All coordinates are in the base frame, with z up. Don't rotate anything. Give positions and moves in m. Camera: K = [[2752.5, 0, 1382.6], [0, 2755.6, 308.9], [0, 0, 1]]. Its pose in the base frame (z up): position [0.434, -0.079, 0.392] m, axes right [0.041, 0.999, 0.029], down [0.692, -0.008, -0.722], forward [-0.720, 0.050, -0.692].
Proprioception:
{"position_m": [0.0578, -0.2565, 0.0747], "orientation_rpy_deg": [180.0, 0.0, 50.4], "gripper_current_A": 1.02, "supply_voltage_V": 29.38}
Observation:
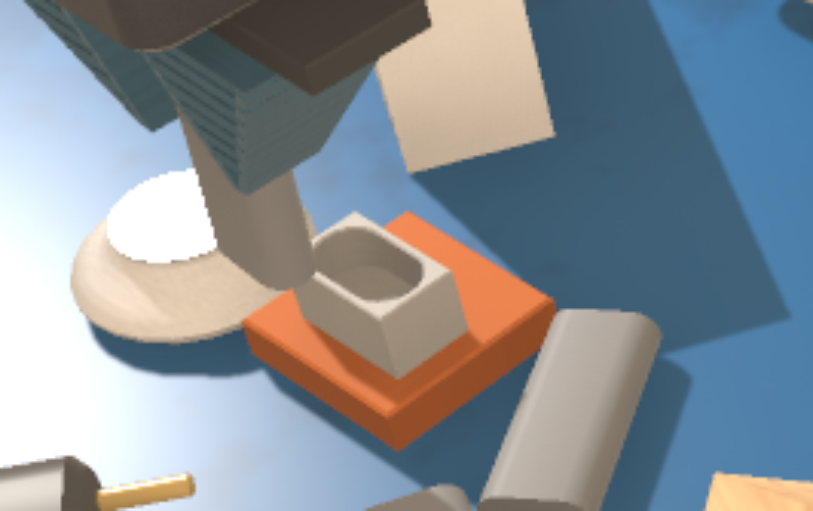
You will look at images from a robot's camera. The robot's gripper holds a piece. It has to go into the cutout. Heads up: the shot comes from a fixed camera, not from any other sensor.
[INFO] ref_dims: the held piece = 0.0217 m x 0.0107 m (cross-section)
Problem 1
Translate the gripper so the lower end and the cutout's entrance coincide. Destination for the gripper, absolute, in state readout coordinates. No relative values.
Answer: [0.0425, -0.2454, 0.0579]
